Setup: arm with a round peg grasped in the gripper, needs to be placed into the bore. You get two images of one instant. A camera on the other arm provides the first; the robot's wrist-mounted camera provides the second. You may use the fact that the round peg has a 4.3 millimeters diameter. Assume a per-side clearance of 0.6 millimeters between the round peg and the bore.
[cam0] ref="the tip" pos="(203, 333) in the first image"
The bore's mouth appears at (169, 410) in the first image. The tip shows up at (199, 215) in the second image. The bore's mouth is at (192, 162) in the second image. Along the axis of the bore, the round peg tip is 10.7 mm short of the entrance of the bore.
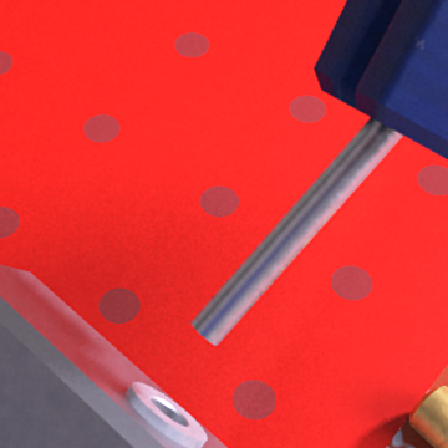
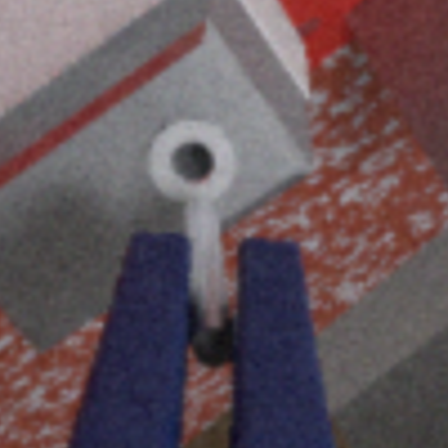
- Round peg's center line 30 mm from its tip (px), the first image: (370, 145)
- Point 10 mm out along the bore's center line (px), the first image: (216, 345)
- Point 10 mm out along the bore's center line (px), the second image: (189, 187)
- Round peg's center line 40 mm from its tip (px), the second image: (210, 320)
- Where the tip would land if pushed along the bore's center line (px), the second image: (202, 187)
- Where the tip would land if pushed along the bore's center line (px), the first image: (152, 404)
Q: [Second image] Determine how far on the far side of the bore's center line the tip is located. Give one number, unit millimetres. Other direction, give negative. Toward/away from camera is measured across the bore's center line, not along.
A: 3.2
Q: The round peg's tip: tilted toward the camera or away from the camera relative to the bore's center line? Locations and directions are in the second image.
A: Away
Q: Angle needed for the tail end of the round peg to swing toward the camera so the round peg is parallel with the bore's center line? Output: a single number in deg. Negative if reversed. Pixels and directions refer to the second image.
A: -5
